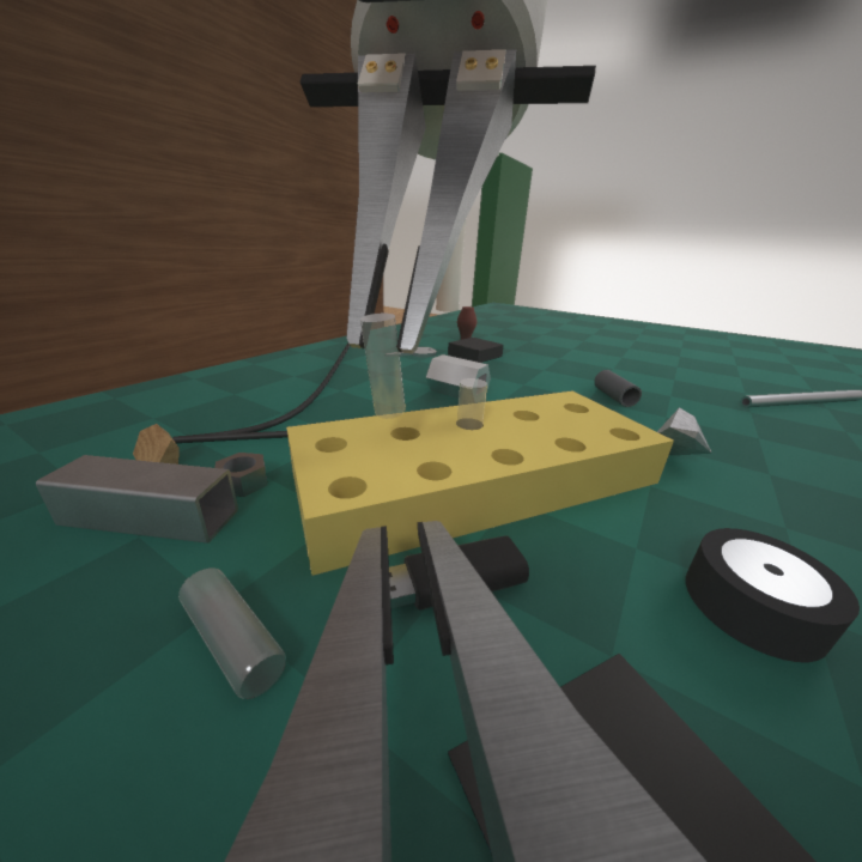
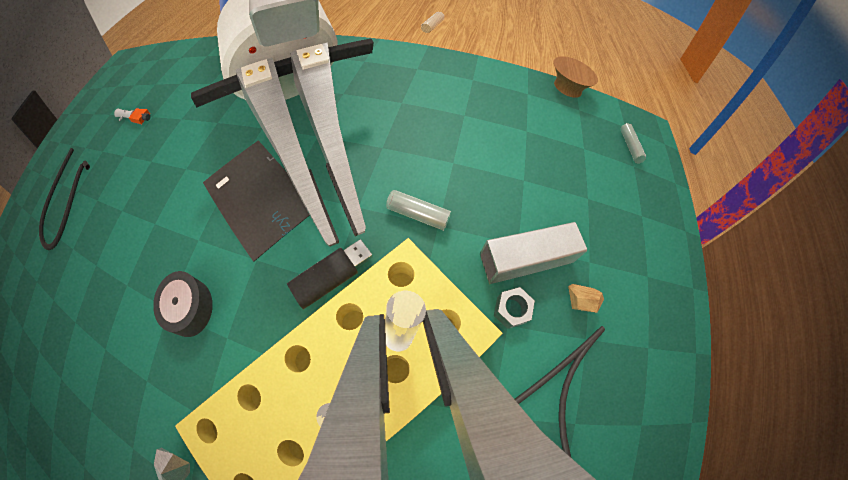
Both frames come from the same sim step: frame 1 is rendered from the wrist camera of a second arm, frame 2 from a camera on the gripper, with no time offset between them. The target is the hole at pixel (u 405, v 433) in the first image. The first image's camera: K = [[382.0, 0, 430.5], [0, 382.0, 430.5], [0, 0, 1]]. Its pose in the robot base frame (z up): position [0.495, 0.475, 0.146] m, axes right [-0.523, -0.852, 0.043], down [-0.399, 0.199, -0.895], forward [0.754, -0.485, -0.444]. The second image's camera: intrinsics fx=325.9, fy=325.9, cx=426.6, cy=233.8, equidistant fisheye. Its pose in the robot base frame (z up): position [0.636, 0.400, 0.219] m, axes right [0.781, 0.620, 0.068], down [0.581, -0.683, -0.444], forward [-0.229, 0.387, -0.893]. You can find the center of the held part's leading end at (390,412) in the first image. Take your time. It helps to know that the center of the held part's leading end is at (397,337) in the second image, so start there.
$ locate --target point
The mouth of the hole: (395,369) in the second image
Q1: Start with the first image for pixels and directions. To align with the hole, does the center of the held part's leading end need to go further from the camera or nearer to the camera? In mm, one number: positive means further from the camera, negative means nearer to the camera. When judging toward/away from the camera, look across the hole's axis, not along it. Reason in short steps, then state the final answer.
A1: Lower end at (390,412), hole at (405,433)
Gap along the axis ≈ 15.1 mm
Pushed straight in, it lands at (390,445)
Its miss has a component of 11.8 px nearer to the camera
Scale that way ≈ 1.08 px/mm
Offset = 11.8 / 1.08 = 10.9 mm
Answer: +10.9
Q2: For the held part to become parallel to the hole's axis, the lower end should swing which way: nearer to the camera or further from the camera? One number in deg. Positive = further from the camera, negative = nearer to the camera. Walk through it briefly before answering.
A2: If it were straight, the held part would be seen about 66° from end-on
It's seen about 64° from end-on
Its back end leans 66 - 64 = 2° nearer to the camera, so its lower end points further from the camera
Answer: -2
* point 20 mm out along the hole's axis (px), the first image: (405,391)
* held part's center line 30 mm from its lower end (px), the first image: (380,338)
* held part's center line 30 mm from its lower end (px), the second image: (404,316)
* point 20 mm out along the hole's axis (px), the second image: (393,366)
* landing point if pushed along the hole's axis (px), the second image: (398,342)
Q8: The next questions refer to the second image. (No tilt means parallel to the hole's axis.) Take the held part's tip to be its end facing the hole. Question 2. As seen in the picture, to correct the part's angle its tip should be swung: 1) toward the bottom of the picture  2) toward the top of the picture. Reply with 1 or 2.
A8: 2
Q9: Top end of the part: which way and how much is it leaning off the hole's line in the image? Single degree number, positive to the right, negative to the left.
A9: 5°
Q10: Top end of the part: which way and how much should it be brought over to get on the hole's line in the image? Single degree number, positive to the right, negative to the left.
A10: -5°
